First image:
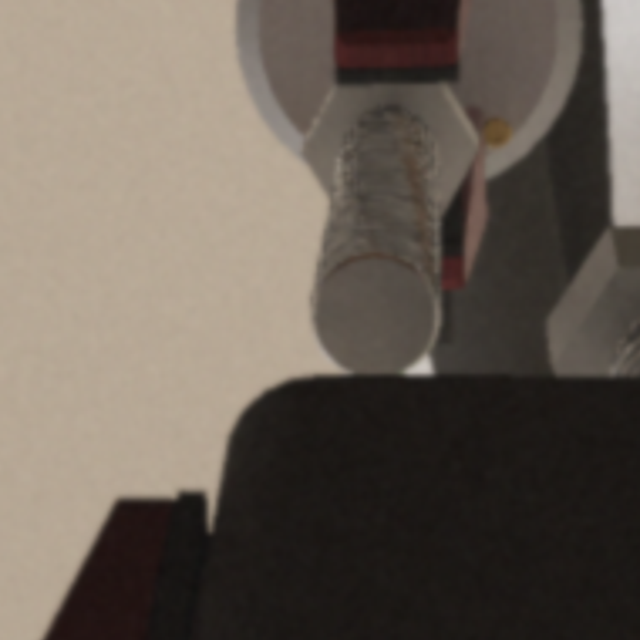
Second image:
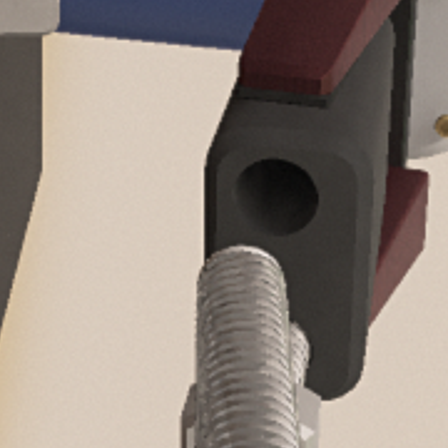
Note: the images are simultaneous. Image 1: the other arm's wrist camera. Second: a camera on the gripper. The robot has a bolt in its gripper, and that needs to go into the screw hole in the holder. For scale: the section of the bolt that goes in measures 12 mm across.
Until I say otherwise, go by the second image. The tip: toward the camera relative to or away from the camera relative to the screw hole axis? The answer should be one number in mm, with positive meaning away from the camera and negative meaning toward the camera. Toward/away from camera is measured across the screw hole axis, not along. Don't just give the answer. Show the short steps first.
The second image: tip at (240, 282), screw hole at (275, 197)
The first image: tip at (374, 317), screw hole at (362, 492)
Let g be the gap along the axis, d the offset away from the second image's camera, and s the offset to the right in the second image
s ≈ -1.5 mm
In the second image it looks 12.1 mm out along the axis: 0.45 g + 0.89 d + 0.01 s = 12.1
In the first image it looks 0.1 mm across the axis (right is positive): 0.96 d + 0.28 s = 0.1
Solving: g = 25.9 mm, d = 0.5 mm
=> 0.5
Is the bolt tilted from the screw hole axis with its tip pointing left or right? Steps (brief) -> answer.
Tip at (240, 282)
30 mm back along its center line: (246, 410)
If it were straight, that would be at (204, 408)
The difference has a component of 41.3 px right
At about 8.71 px/mm, that's 41.3 / 8.71 = 4.7 mm
Its tail end leans asin(4.7 / 30) = 9° that way, so its tip points left
=> Left
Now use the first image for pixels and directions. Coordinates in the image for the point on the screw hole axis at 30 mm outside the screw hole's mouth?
(373, 313)
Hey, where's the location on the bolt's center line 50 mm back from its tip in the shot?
(386, 183)
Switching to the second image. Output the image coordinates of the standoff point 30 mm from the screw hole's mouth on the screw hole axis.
(248, 296)
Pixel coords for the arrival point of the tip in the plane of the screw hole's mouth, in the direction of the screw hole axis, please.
(265, 198)
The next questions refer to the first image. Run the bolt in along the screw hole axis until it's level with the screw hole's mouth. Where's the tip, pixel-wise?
(365, 474)
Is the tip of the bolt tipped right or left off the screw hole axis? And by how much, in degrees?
Left, 1 deg
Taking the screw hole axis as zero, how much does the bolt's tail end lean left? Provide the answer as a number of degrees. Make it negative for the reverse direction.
-1
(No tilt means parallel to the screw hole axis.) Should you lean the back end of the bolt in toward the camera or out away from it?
toward
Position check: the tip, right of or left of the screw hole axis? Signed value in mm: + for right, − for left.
0.1
